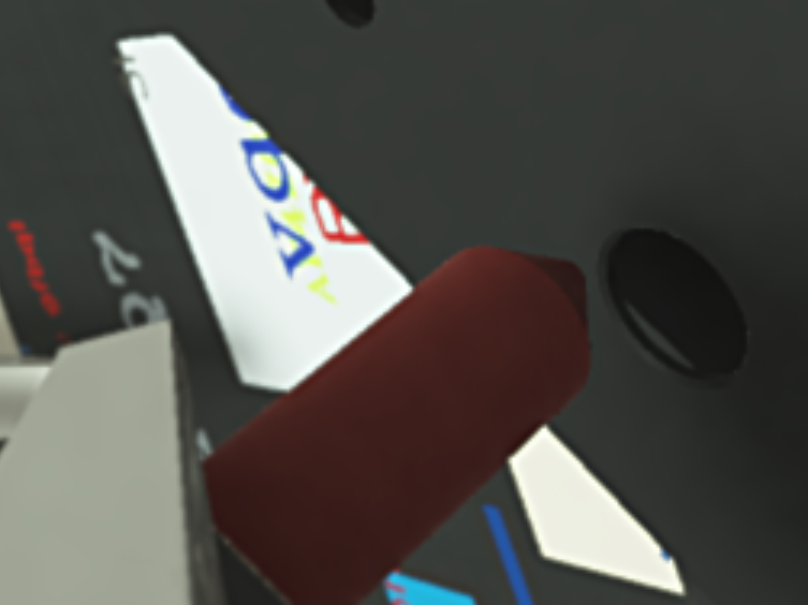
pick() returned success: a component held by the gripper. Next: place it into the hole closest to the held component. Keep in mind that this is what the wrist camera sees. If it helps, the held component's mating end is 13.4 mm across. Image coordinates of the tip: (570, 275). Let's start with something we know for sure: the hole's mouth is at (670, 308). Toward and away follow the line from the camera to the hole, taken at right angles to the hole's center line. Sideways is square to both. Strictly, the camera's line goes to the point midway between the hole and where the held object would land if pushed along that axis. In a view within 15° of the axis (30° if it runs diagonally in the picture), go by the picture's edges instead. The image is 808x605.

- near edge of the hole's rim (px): (715, 275)
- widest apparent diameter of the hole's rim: 179 px
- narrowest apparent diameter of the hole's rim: 106 px
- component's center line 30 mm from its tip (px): (327, 490)
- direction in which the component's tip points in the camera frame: [0.66, -0.38, 0.64]
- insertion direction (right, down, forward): [0.75, -0.41, 0.52]
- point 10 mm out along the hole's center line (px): (589, 371)
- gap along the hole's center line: 8.6 mm
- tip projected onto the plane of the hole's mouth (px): (641, 223)

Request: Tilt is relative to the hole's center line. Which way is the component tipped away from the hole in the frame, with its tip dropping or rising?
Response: rising

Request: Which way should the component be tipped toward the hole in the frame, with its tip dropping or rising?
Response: dropping

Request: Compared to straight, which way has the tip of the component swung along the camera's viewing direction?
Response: Away from the camera

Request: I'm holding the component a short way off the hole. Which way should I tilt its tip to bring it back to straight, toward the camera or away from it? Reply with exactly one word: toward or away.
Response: toward
